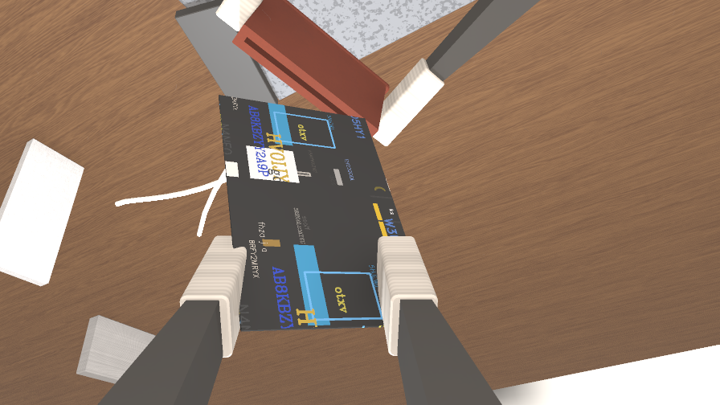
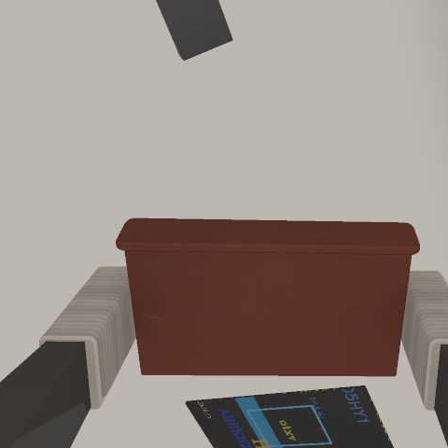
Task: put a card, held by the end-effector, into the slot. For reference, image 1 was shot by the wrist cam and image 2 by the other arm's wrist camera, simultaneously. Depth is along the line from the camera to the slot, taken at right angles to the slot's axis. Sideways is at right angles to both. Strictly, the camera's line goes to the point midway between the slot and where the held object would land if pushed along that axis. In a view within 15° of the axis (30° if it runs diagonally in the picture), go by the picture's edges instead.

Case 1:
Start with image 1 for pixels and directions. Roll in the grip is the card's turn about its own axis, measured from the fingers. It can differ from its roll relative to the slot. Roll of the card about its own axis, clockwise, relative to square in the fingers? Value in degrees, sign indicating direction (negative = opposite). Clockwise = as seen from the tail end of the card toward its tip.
20
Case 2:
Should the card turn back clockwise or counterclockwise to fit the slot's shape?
clockwise
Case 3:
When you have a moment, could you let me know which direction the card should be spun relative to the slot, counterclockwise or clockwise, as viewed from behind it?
Clockwise
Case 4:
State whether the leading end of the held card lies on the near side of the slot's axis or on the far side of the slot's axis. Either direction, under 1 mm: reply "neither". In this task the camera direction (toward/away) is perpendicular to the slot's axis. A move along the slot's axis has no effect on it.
Far side
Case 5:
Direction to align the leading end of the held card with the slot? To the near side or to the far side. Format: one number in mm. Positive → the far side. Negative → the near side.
-2.3
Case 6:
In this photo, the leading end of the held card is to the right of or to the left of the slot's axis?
Left
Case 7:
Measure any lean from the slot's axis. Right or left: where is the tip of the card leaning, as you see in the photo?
left
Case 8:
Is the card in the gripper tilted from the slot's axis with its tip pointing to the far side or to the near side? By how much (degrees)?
3° to the near side
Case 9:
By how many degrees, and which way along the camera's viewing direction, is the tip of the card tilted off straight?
3° toward the camera
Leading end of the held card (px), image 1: [296, 107]
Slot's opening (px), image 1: [308, 87]
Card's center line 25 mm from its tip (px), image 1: [307, 158]
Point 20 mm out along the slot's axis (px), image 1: [296, 114]
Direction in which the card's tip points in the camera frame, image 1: [-0.22, -0.77, 0.60]
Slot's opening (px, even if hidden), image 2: [270, 363]
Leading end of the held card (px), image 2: [268, 394]
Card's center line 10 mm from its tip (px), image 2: [283, 421]
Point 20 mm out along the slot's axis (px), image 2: [270, 421]
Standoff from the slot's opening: 12.7 mm
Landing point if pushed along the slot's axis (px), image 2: [268, 356]
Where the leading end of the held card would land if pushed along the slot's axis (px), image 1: [303, 91]
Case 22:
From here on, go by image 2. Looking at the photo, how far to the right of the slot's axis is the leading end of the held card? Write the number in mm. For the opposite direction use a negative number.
-0.4
